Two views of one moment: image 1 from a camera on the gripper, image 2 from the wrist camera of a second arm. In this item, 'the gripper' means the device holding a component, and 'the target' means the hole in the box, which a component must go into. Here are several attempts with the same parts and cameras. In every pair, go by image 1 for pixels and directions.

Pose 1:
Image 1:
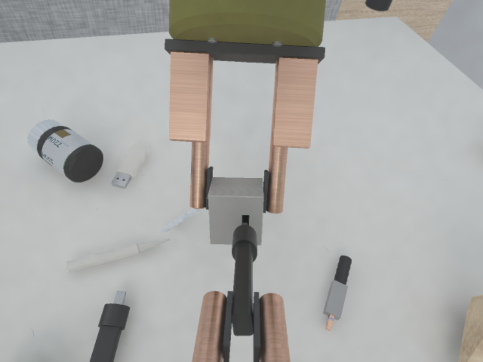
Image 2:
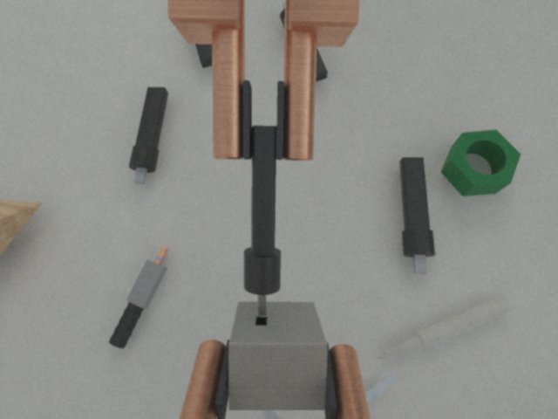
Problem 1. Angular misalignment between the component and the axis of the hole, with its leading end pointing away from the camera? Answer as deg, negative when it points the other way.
+0.4
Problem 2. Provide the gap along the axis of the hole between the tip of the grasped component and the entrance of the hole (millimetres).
1.9 mm

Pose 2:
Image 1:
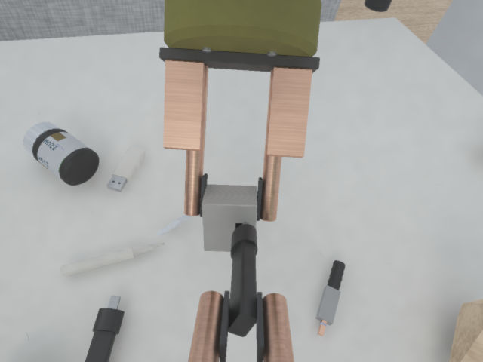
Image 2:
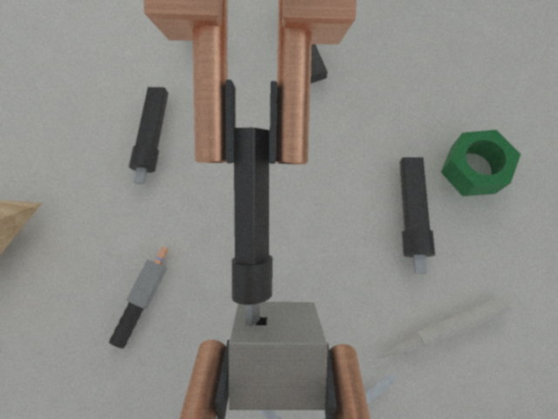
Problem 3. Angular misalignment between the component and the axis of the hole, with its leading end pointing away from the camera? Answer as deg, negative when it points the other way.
+0.3
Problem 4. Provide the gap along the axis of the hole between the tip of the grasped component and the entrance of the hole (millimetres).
0.7 mm

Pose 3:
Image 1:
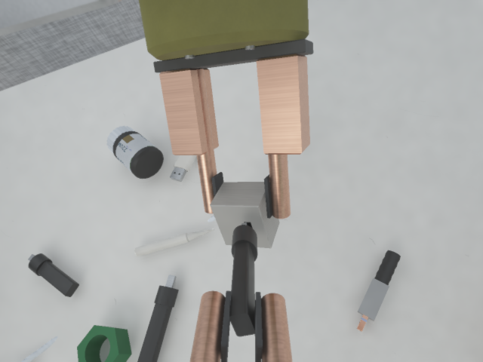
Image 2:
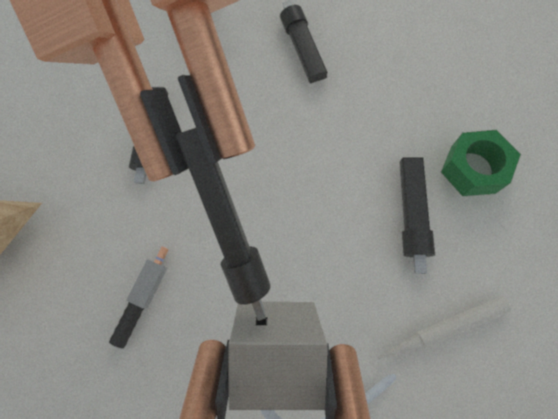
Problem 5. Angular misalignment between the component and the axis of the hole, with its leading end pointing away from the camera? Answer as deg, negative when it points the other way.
+16.4
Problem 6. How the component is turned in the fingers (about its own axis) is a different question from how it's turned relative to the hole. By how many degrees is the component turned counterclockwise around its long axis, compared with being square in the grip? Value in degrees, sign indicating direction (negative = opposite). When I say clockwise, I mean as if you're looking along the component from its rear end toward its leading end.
+17.4
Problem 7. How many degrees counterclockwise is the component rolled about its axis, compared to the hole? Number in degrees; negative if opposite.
+3.0
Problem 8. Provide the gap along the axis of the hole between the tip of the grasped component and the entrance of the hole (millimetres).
3.7 mm

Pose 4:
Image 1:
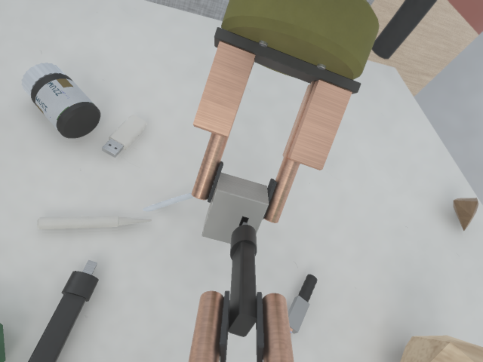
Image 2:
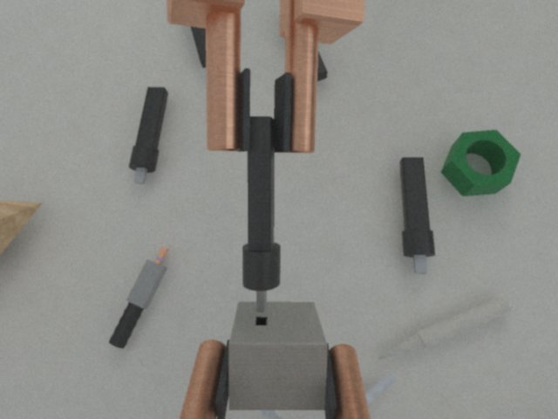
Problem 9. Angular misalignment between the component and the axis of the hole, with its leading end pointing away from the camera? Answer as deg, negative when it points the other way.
-0.2
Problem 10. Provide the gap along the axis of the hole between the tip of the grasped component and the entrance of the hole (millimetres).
4.4 mm
